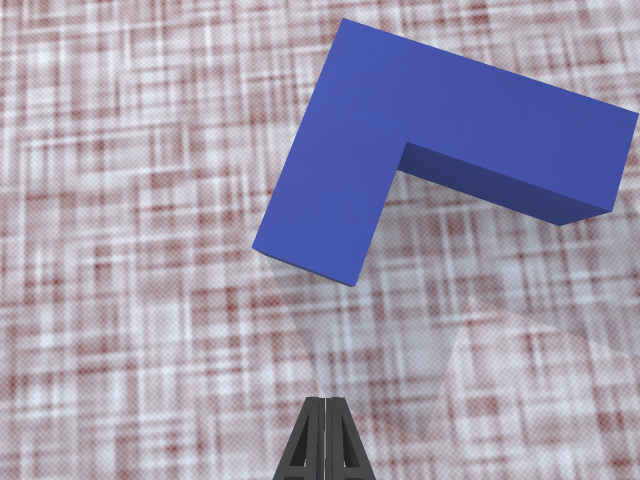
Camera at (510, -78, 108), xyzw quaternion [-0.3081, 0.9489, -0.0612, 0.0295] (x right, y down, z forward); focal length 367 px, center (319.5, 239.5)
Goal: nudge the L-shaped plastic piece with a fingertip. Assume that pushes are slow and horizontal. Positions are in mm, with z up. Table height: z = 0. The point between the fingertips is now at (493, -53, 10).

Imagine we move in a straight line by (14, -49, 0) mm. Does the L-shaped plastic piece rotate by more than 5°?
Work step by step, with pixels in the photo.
The push goes from (325, 411) to (388, 227).
In the photo, it goes mostly up.
The center of mass is at (416, 152).
The push's line passes through the center of mass.
Pushing up, through the center of mass, slides it with almost no turn.
Answer: No.
